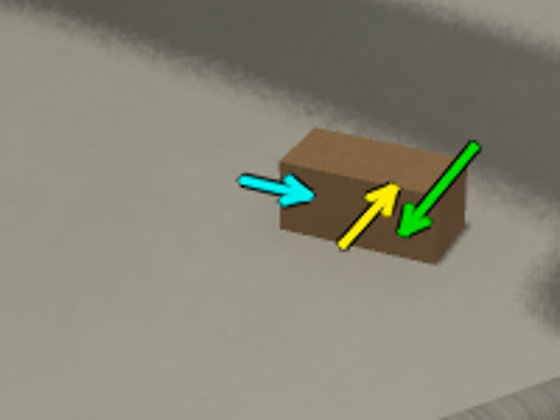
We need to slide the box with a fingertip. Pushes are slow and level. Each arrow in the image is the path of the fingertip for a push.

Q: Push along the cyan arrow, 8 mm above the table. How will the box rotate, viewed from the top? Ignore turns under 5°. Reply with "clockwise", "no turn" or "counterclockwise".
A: no turn
